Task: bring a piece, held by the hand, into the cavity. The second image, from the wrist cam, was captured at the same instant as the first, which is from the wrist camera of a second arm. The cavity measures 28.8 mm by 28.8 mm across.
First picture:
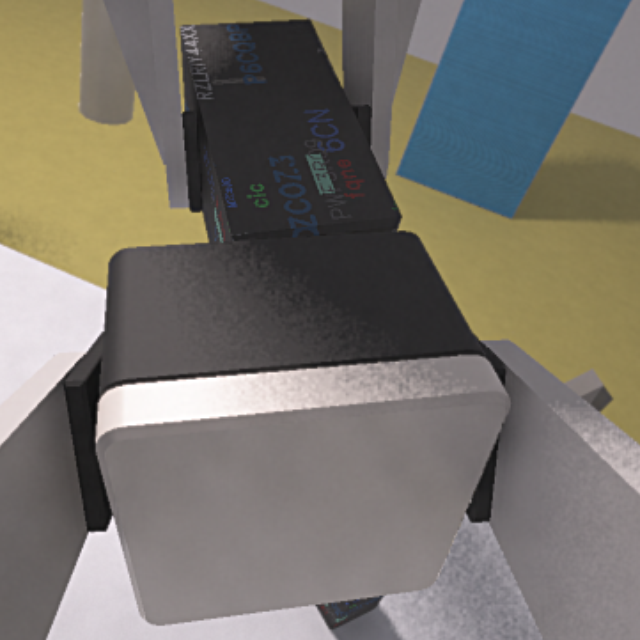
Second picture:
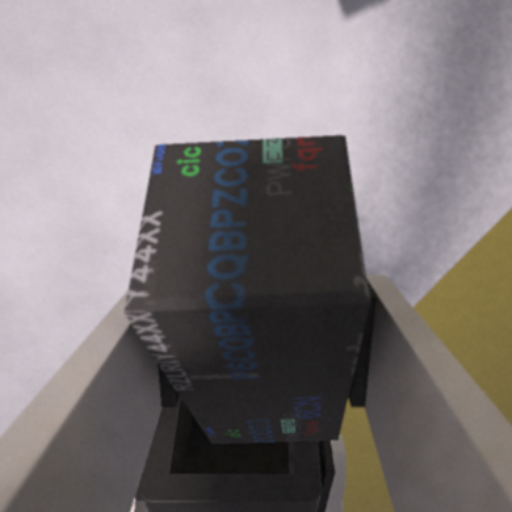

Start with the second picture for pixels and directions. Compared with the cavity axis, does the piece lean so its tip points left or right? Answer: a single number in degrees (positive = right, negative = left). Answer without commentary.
5
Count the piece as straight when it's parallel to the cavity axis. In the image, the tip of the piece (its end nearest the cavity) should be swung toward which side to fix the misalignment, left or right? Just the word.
left
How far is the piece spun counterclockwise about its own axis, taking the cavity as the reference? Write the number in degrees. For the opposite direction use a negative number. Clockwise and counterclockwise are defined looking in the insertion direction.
0
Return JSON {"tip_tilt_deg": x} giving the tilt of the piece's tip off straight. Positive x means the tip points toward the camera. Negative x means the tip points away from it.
{"tip_tilt_deg": -12}
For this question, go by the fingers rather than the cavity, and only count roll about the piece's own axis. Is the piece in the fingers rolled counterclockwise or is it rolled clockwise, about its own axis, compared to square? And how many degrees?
0°
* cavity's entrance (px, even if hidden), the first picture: (266, 353)
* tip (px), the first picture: (310, 287)
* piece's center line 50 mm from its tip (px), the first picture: (252, 108)
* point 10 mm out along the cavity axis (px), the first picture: (258, 310)
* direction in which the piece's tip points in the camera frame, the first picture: [0.21, 0.81, -0.55]
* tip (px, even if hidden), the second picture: (274, 382)
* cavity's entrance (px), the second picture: (235, 416)
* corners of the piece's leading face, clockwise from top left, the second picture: (222, 335), (324, 332), (333, 436), (217, 440)
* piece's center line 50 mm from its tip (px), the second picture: (254, 256)
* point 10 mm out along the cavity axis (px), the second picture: (233, 395)
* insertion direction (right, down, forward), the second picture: [-0.02, 0.71, 0.70]
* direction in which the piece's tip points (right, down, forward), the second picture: [0.05, 0.55, 0.84]
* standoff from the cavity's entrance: 15.1 mm
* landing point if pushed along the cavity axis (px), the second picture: (273, 415)
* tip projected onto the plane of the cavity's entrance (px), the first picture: (329, 349)
